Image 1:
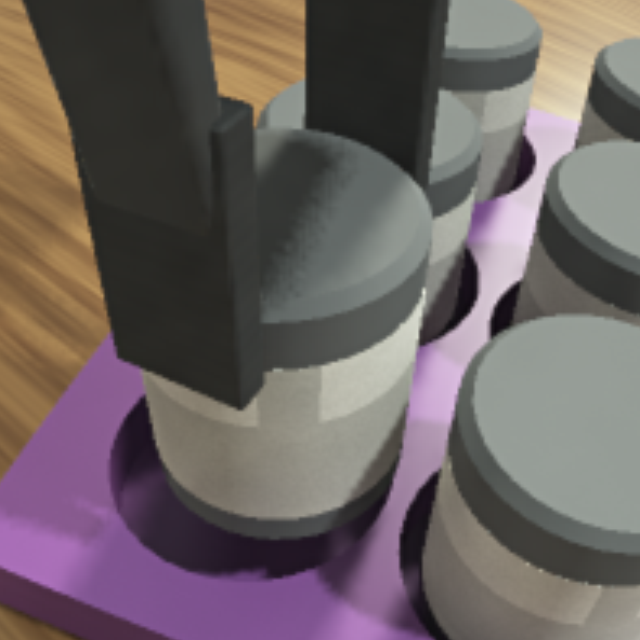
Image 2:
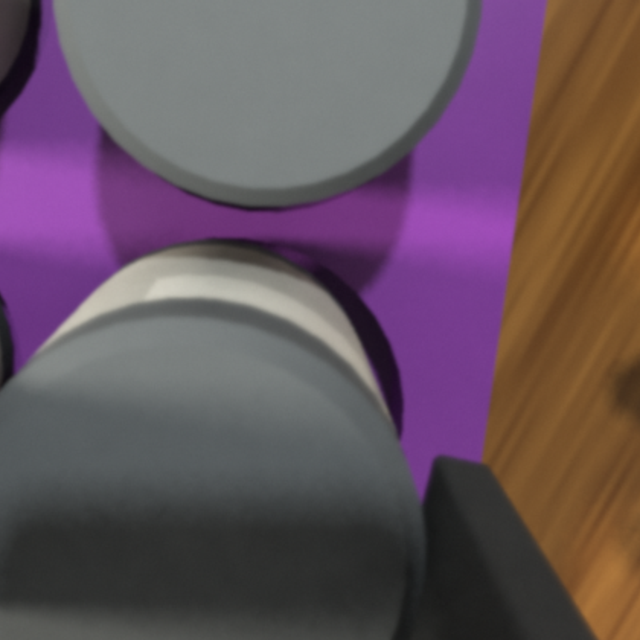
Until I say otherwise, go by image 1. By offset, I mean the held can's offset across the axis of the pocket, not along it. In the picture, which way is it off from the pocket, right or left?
right
